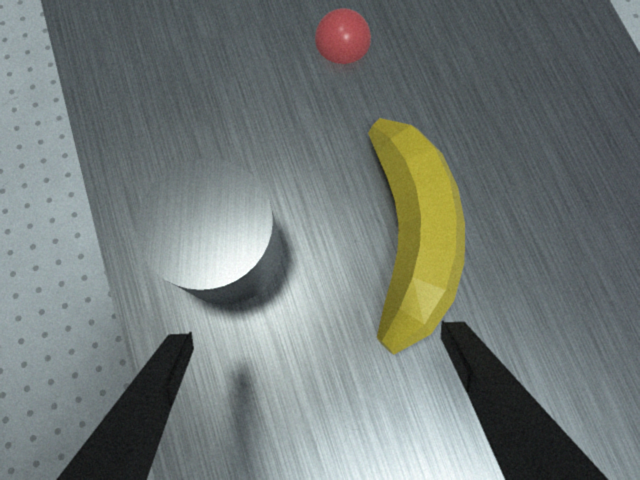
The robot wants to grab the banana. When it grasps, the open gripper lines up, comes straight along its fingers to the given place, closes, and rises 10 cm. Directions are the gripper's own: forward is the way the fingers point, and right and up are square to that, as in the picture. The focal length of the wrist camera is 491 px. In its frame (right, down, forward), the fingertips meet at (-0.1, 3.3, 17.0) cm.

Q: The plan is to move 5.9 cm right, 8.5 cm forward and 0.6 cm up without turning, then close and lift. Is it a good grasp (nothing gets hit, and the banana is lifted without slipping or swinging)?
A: Yes.

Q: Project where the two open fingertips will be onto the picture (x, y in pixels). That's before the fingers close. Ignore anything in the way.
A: (345, 232) and (514, 225)

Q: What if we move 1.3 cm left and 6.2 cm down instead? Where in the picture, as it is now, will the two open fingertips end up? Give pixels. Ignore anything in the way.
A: (180, 479) and (399, 468)

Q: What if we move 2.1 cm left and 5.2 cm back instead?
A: (61, 460) and (410, 444)
